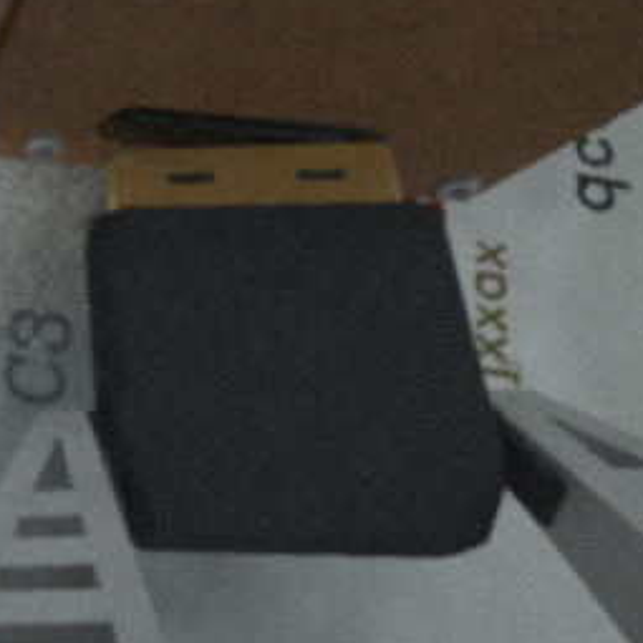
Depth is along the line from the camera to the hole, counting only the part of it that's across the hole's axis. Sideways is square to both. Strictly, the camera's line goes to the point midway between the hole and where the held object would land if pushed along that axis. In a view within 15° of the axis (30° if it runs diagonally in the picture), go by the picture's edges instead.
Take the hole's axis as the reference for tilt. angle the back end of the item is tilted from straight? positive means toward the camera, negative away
+9°

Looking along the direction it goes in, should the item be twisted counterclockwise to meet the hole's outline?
No.

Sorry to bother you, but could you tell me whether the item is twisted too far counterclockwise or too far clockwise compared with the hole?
Counterclockwise

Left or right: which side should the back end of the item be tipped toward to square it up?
Left
